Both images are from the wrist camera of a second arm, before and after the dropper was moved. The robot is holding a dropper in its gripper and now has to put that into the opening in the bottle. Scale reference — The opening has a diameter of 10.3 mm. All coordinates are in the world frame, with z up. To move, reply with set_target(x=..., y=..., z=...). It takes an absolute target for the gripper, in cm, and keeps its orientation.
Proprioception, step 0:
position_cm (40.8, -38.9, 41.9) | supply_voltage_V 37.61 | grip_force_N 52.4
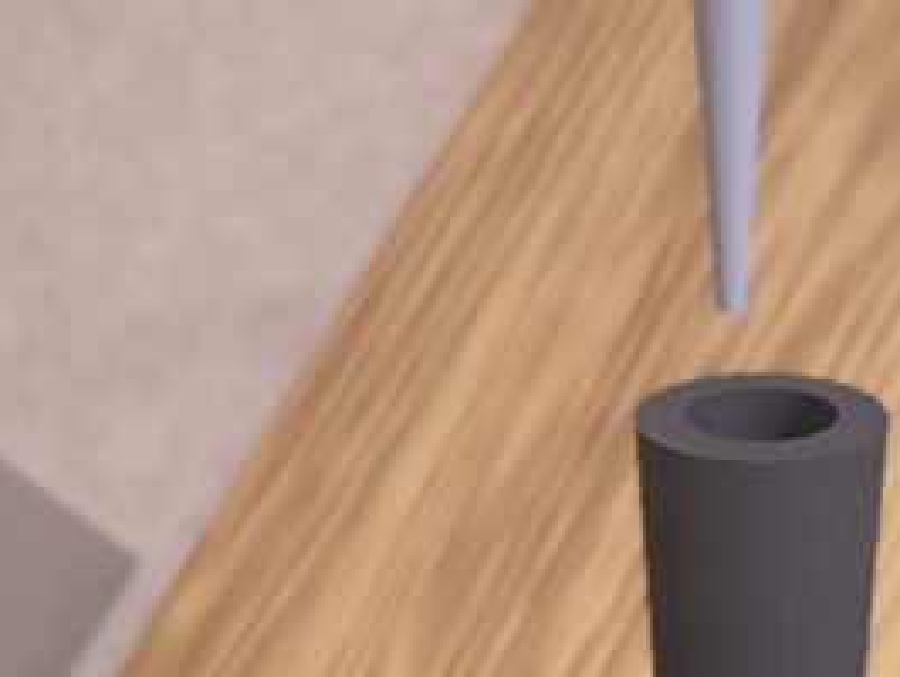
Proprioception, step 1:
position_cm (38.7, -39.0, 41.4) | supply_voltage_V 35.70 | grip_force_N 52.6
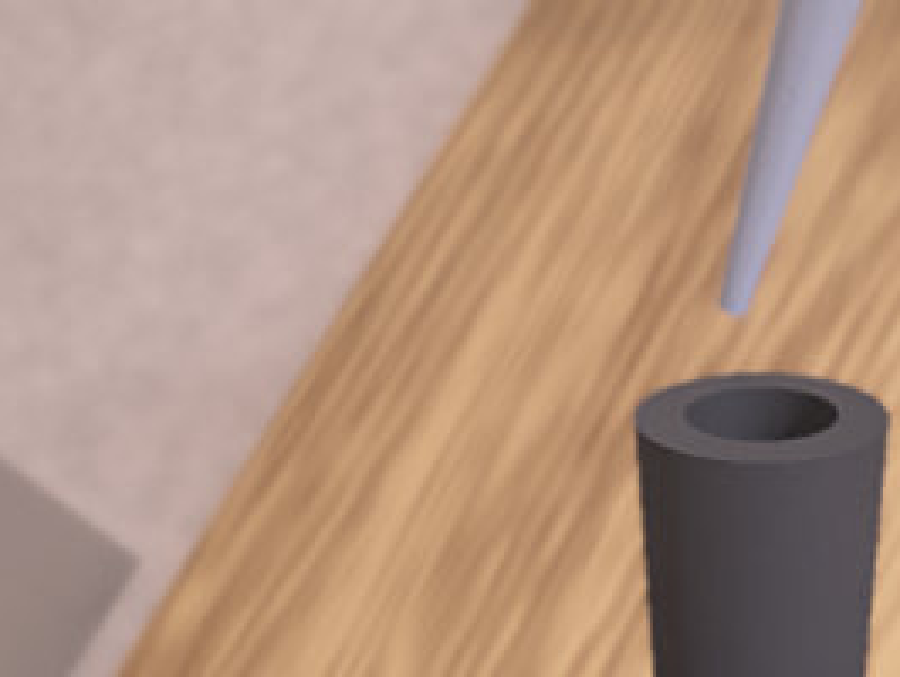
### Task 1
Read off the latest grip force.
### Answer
52.6 N
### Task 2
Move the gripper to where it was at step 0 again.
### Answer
set_target(x=40.8, y=-38.9, z=41.9)
